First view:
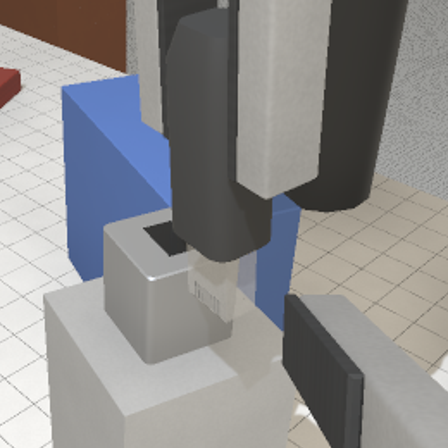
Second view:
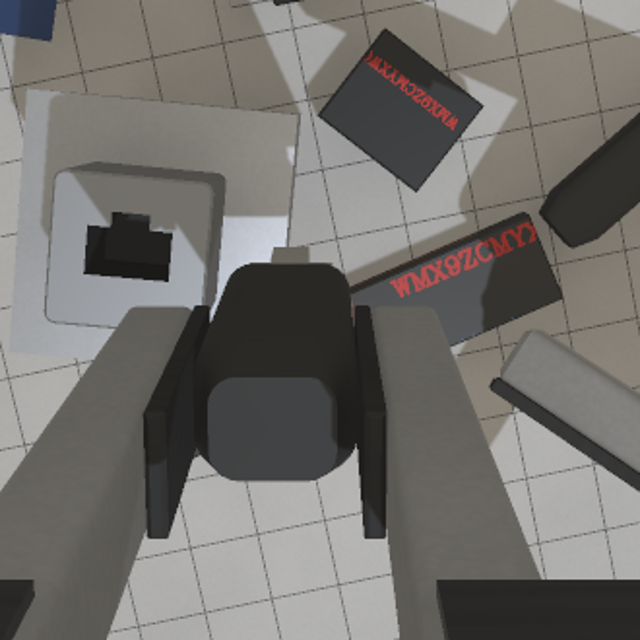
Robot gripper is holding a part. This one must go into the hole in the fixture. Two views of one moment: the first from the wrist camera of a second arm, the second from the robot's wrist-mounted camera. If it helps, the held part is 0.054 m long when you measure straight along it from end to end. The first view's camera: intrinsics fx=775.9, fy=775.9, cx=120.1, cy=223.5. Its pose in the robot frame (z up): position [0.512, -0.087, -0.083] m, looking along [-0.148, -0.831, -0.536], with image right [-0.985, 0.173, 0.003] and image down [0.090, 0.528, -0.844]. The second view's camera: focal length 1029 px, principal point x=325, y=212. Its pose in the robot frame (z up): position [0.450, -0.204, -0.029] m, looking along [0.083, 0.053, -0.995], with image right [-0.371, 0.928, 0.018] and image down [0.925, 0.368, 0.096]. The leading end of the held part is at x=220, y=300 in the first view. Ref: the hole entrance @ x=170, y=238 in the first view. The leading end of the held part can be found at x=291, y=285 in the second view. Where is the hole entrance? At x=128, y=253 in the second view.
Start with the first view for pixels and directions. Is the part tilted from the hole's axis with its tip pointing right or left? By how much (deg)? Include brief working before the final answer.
Tip at x=220, y=300
50 mm back along its center line: x=221, y=45
If it were straight, that would be at x=244, y=41
The difference has a component of 23.4 px left
At about 6.61 px/mm, that's 23.4 / 6.61 = 3.5 mm
Its rear end leans asin(3.5 / 50) = 4° that way, so its tip points right
=> right, 4°
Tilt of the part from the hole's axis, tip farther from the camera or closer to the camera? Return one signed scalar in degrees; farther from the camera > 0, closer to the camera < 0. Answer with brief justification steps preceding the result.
If it were straight, the part would be seen about 52° from end-on
It's seen about 50° from end-on
Its rear end leans 52 - 50 = 2° closer to the camera, so its tip points farther from the camera
=> 2
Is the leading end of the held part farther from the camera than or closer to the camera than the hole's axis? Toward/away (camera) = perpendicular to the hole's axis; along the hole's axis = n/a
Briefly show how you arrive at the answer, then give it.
The first view: tip at x=220, y=300, hole at x=170, y=238
The second view: tip at x=291, y=285, hole at x=128, y=253
Let g be the gap along the axis, d the offset away from the first view's camera, and s the offset to the right in the first view
s ≈ 10.9 mm
In the first view it looks -11.3 mm out along the axis: 0.84 g + 0.55 d - 0.02 s = -11.3
In the second view it looks 17.7 mm across the axis (down is positive): -0.97 d - 0.23 s = 17.7
Solving: g = 0.4 mm, d = -20.8 mm
=> closer
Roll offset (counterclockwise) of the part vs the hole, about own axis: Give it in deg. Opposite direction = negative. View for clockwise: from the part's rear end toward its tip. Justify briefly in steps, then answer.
Across its tip, its midline runs from x=202, y=309 to x=239, y=291
Matched to the hole, that would run from x=200, y=308 to x=240, y=292
So it's rolled about 6° counterclockwise
=> 6
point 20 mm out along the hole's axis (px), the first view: x=173, y=153
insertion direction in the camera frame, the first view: [0.00, 0.84, 0.54]
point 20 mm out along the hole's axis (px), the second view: x=99, y=276
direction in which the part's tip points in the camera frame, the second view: [0.00, -0.17, 0.99]
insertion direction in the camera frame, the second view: [-0.02, -0.10, 1.00]
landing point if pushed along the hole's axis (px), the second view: x=291, y=284
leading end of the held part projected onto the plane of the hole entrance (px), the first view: x=220, y=302
